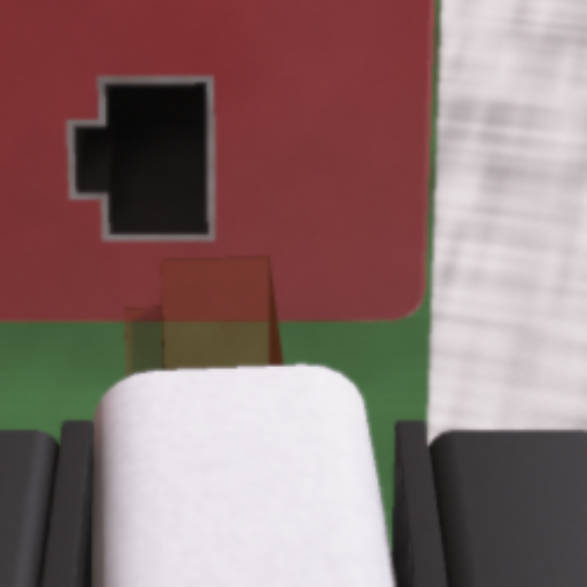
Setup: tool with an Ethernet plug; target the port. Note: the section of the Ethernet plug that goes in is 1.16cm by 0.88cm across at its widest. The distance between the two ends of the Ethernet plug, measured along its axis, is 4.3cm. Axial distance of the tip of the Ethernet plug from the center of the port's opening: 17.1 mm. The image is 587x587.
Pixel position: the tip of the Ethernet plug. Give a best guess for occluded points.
[215, 336]

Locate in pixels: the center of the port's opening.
[157, 159]

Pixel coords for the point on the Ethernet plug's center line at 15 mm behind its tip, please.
[229, 502]

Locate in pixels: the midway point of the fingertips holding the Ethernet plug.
[244, 546]

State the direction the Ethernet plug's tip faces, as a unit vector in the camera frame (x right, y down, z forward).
[-0.06, -0.34, 0.94]

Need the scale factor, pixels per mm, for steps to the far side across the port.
12.7

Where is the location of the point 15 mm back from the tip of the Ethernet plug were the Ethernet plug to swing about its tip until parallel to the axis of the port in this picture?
[211, 502]

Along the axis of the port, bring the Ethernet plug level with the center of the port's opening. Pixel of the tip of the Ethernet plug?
[218, 187]

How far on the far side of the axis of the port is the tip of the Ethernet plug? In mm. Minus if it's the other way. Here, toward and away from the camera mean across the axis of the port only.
2.0

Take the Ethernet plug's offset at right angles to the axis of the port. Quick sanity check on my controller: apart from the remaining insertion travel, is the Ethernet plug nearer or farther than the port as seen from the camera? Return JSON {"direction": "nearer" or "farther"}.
{"direction": "farther"}

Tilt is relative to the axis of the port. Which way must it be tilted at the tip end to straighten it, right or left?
right

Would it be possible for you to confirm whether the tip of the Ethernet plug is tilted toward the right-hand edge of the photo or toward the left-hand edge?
It is tilted toward the left-hand edge.

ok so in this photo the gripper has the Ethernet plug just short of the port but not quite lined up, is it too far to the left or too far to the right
too far to the right

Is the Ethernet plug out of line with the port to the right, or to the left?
right
